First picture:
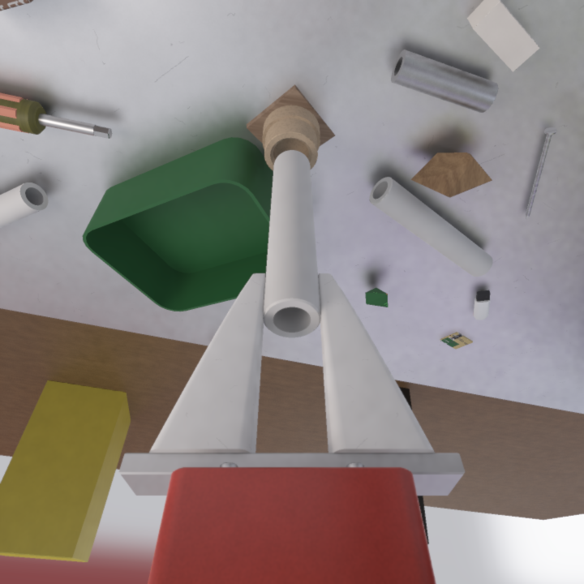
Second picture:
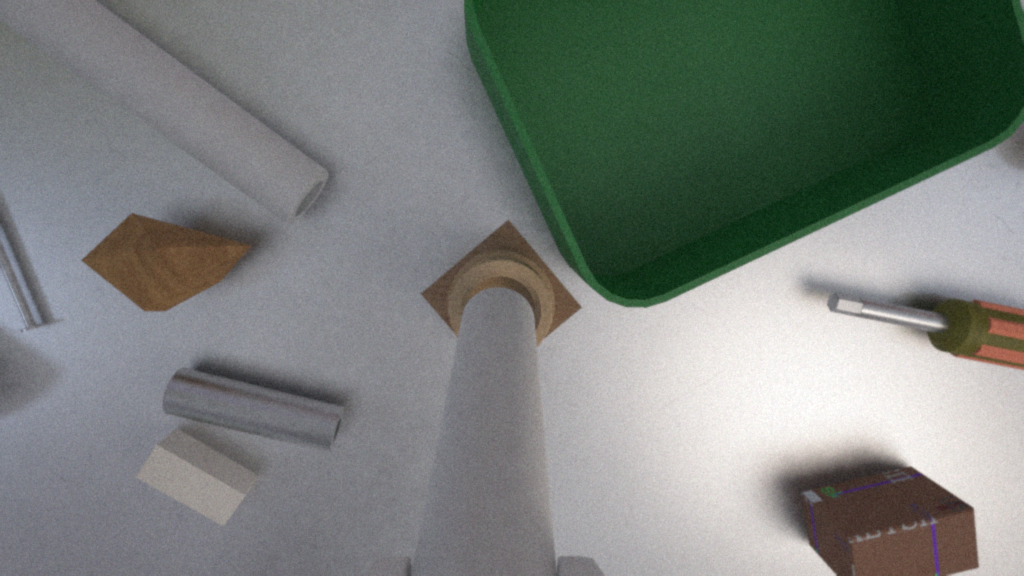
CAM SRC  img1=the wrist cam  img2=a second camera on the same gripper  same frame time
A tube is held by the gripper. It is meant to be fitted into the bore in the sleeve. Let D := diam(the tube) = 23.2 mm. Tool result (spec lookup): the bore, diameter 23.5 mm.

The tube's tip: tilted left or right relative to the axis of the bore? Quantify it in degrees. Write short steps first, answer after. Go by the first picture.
Tip at (291, 167)
50 mm back along its center line: (291, 210)
If it were straight, that would be at (291, 225)
The difference has a component of 0.5 px right
At about 1.79 px/mm, that's 0.5 / 1.79 = 0.3 mm
Its rear end leans asin(0.3 / 50) = 0° that way
Answer: 0 degrees
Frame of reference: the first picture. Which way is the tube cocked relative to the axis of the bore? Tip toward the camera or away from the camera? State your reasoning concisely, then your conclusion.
If it were straight, the tube would be seen about 39° from end-on
It's seen about 26° from end-on
Its rear end leans 39 - 26 = 13° toward the camera, so its tip points away from the camera
Answer: Away
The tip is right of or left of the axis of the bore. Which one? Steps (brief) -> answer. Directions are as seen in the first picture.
Tip at (291, 167), bore at (291, 155)
Gap along the axis ≈ 13.2 mm
Pushed straight in, it lands at (292, 154)
Its miss has a component of 1.1 px right
Scale that way ≈ 1.52 px/mm
Offset = 1.1 / 1.52 = 0.7 mm
Answer: Right
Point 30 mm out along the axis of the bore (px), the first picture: (290, 187)
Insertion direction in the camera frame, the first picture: [0.01, -0.83, 0.55]
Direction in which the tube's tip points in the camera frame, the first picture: [0.00, -0.69, 0.72]
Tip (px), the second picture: (498, 321)
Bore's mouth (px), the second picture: (500, 311)
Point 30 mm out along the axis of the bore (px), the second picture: (499, 327)
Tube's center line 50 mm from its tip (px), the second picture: (493, 400)
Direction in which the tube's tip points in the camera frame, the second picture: [0.00, -0.34, 0.94]
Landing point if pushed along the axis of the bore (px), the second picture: (498, 314)
